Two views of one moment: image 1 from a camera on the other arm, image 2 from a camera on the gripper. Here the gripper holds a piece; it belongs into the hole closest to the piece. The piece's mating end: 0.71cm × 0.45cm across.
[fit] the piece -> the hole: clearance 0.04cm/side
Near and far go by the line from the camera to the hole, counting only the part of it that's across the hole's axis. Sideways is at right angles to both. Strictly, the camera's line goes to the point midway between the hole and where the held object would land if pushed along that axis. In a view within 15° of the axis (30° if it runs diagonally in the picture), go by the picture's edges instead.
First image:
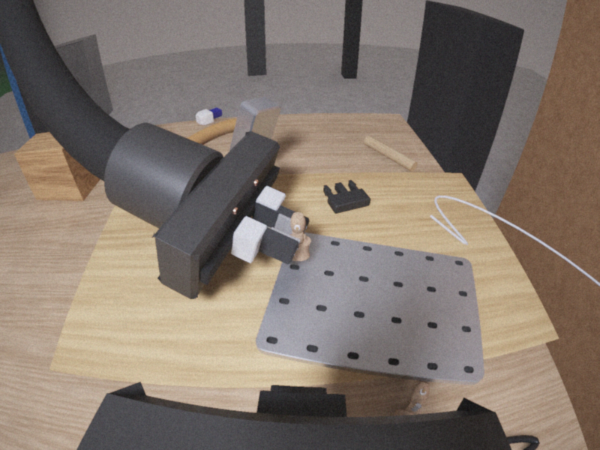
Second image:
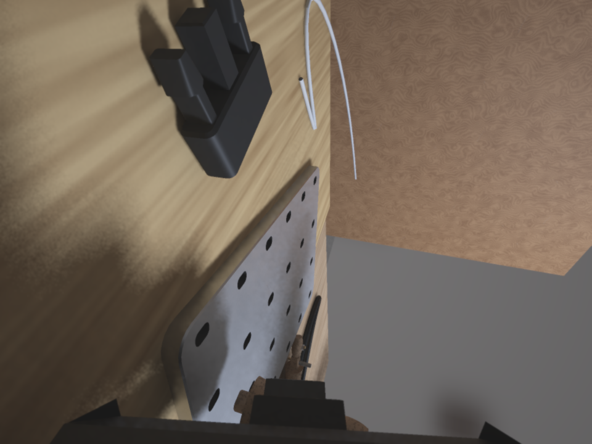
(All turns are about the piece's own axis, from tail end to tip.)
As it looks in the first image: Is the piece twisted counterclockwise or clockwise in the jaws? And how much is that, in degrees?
Counterclockwise, 13.6 degrees
